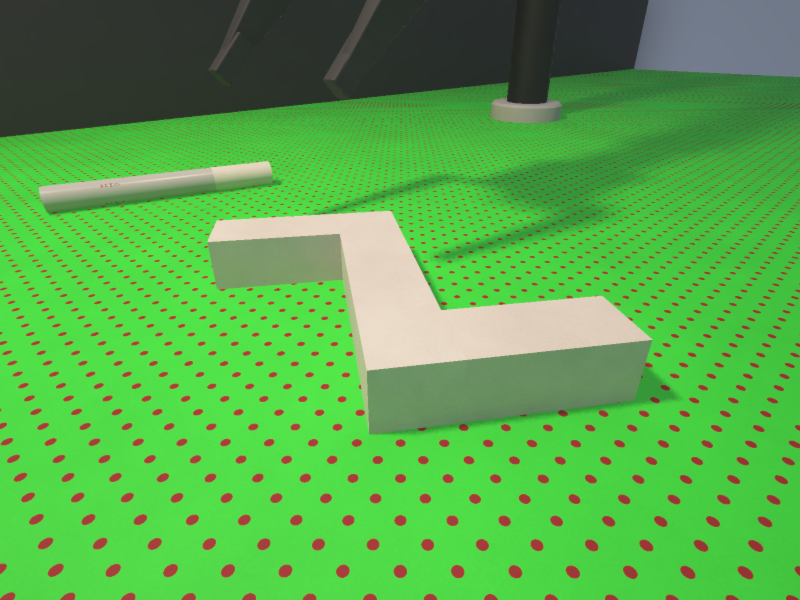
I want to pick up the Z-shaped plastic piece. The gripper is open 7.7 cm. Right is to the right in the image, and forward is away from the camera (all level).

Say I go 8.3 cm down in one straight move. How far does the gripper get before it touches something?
About 5.3 cm
